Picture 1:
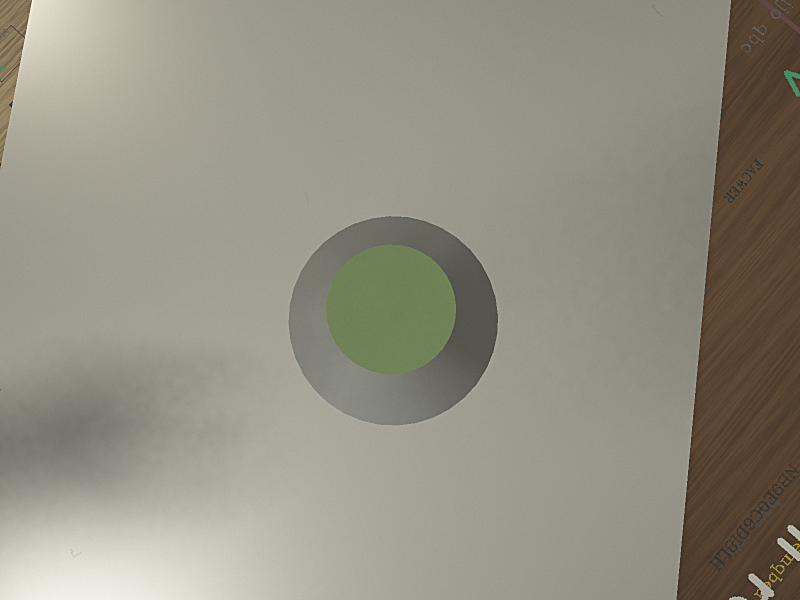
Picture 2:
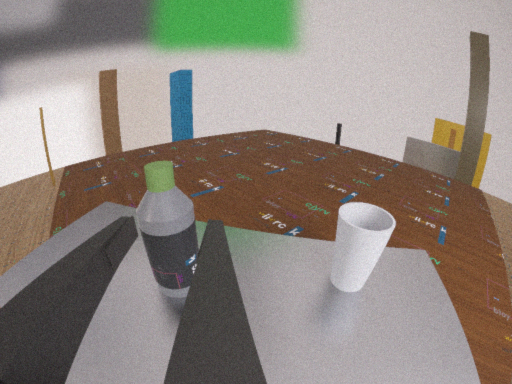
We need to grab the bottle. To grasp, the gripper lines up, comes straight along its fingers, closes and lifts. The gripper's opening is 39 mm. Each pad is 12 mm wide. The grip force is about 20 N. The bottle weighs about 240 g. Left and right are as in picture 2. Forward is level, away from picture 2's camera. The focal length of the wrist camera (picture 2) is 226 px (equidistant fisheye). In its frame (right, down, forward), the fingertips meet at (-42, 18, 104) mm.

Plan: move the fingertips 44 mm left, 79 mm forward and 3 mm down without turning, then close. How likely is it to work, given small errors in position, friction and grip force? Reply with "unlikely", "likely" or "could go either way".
unlikely

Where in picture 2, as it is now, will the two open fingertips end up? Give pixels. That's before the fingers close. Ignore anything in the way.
(134, 176) and (175, 176)
